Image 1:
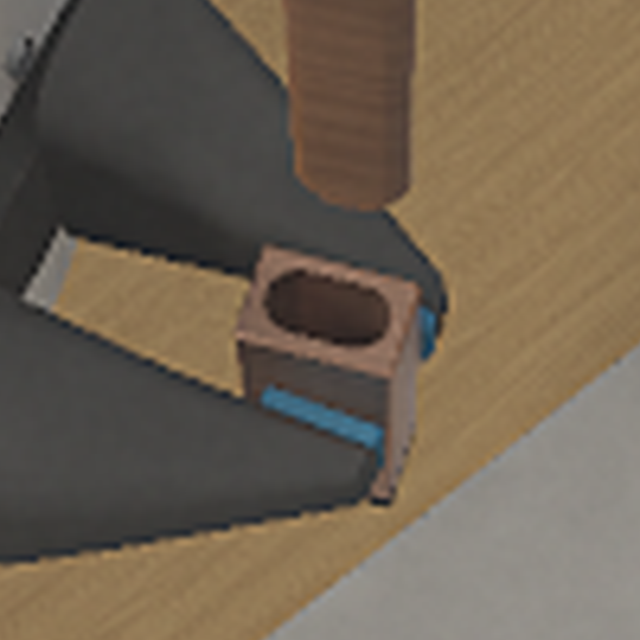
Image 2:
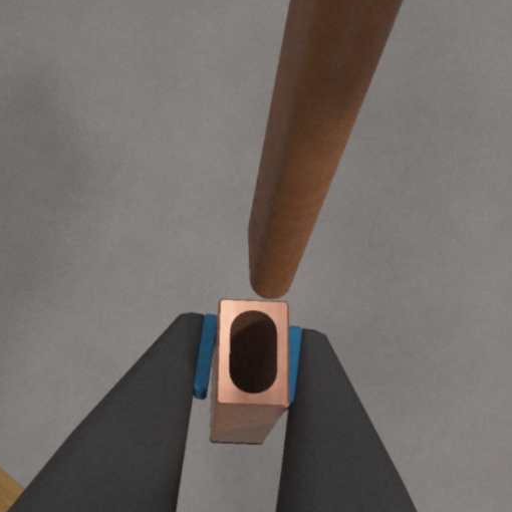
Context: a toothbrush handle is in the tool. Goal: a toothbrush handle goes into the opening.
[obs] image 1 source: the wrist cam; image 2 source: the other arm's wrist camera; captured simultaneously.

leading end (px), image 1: (354, 194)
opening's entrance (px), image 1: (327, 309)
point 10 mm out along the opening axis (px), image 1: (325, 265)
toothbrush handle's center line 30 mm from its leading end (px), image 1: (349, 19)
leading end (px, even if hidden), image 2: (265, 269)
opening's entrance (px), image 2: (253, 351)
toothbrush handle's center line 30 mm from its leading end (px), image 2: (309, 108)
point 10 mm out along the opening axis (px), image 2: (259, 330)
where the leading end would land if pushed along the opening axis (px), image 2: (248, 333)
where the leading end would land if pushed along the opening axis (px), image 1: (356, 309)
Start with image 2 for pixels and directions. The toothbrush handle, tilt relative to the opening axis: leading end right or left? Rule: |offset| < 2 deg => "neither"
neither
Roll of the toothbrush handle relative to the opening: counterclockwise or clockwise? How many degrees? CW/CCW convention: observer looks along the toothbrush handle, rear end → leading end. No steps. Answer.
counterclockwise, 3 deg
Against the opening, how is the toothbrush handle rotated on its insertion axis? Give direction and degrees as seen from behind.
Anticlockwise 3°
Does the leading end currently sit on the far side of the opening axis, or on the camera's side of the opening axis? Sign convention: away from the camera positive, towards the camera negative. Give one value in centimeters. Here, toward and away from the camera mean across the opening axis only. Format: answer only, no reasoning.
+0.3
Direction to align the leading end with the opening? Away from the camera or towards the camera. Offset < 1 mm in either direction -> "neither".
towards
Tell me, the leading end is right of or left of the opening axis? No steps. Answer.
left
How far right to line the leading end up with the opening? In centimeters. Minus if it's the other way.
+0.2
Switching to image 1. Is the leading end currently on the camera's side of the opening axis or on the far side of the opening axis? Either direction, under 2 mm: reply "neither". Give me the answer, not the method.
neither
